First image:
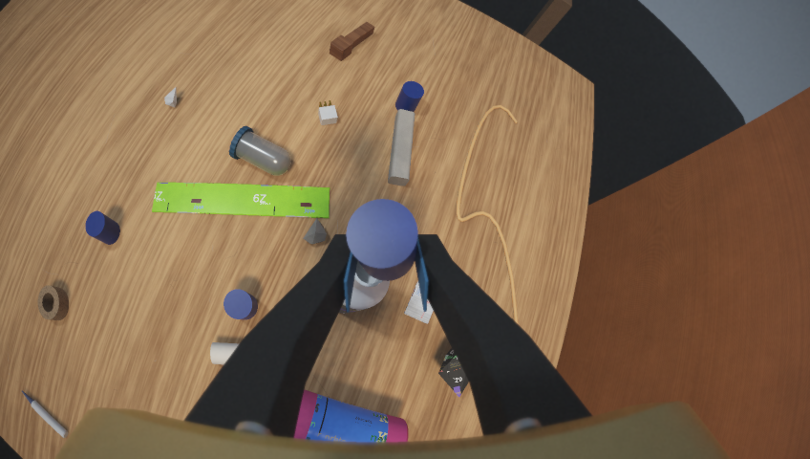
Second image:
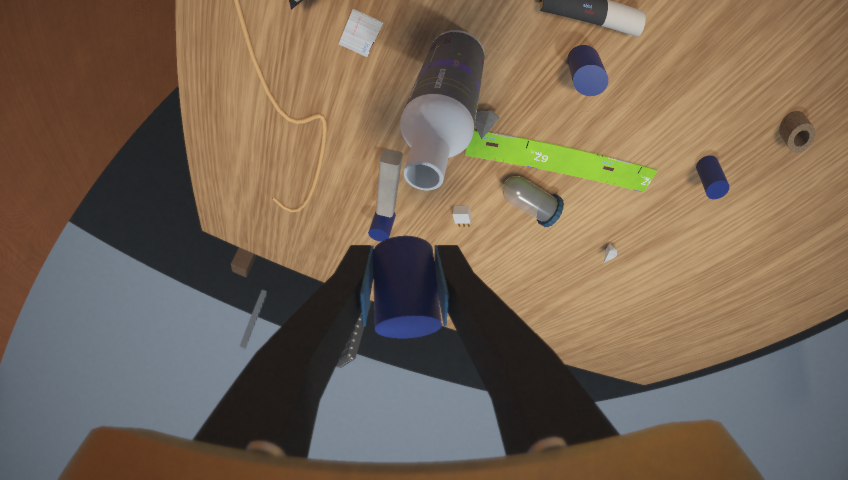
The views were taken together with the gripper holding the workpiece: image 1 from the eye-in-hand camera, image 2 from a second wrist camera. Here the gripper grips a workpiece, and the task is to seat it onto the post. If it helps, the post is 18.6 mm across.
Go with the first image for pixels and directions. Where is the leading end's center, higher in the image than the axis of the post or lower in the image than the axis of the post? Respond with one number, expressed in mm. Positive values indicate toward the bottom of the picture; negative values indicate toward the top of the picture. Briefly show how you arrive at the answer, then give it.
Leading end at (387, 252), post at (369, 269)
Gap along the axis ≈ 40.5 mm
Pushed straight on, it lands at (369, 268)
Its miss has a component of 0.7 px toward the top of the picture
Scale that way ≈ 1.89 px/mm
Offset = 0.7 / 1.89 = 0.4 mm
Final answer: -0.4
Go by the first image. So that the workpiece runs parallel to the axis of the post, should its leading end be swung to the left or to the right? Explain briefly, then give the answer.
Leading end at (387, 252)
30 mm back along its center line: (382, 233)
If it were straight, that would be at (407, 234)
The difference has a component of 24.9 px to the left
At about 2.98 px/mm, that's 24.9 / 2.98 = 8.4 mm
Its back end leans asin(8.4 / 30) = 16° that way, so its leading end points to the right
Final answer: left
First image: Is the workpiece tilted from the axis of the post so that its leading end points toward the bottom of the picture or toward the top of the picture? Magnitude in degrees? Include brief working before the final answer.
Leading end at (387, 252)
30 mm back along its center line: (382, 233)
If it were straight, that would be at (407, 234)
The difference has a component of 0.1 px toward the top of the picture
At about 2.96 px/mm, that's 0.1 / 2.96 = 0.0 mm
Its back end leans asin(0.0 / 30) = 0° that way
Final answer: 0°
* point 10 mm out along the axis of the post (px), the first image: (373, 266)
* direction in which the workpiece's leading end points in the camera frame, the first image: [0.01, 0.28, 0.96]
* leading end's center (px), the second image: (402, 252)
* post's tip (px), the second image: (423, 176)
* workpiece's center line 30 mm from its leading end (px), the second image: (408, 325)
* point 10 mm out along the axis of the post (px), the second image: (418, 193)
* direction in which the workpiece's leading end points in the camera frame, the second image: [-0.09, -0.83, 0.54]
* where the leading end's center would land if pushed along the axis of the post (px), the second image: (422, 177)
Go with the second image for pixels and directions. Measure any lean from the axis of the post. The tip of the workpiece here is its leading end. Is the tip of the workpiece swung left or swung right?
It's swung left.
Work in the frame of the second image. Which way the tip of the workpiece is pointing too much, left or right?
It points too much to the left.
